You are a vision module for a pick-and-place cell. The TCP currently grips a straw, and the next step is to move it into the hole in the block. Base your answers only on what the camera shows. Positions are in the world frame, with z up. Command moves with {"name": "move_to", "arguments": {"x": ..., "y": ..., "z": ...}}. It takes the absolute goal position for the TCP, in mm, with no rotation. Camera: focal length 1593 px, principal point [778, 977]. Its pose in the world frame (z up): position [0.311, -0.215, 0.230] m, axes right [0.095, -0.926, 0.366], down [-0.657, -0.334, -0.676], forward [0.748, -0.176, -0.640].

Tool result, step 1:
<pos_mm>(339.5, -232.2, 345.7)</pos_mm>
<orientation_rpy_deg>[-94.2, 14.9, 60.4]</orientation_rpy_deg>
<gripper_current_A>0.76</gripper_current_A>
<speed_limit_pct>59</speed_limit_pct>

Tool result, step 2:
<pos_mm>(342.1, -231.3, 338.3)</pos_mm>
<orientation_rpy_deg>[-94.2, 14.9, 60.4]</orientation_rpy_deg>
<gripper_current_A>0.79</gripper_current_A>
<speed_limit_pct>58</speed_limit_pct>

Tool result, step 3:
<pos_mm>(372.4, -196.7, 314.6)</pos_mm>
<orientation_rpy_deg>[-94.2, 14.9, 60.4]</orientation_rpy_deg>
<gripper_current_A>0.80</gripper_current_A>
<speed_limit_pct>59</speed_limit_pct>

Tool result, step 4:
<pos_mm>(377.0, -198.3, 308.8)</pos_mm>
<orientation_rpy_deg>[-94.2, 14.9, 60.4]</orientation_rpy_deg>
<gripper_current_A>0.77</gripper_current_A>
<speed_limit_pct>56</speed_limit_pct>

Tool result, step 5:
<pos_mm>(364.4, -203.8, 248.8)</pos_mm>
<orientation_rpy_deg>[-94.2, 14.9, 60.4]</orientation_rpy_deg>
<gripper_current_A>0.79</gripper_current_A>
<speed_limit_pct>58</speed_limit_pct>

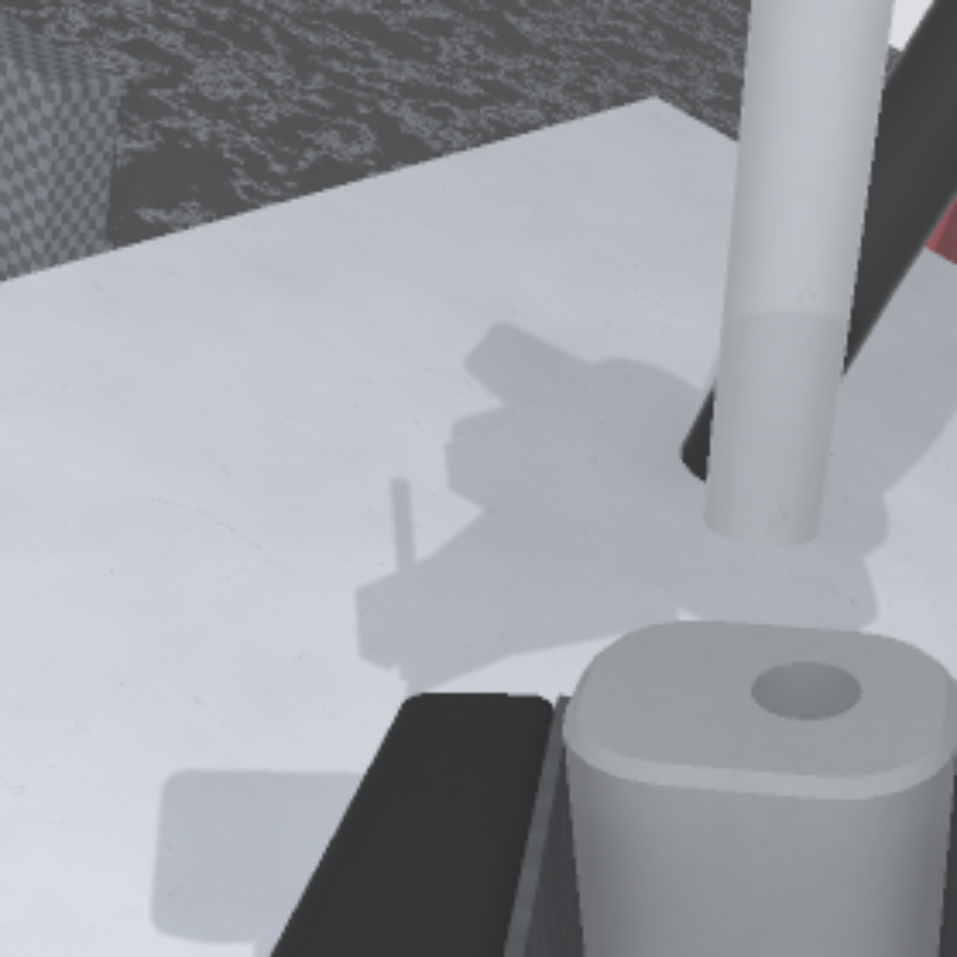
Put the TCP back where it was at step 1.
{"name": "move_to", "arguments": {"x": 339.5, "y": -232.2, "z": 345.7}}
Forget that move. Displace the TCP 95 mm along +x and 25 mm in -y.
{"name": "move_to", "arguments": {"x": 459.4, "y": -228.8, "z": 248.8}}
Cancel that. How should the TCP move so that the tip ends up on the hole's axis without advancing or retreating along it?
{"name": "move_to", "arguments": {"x": 371.2, "y": -205.0, "z": 249.3}}
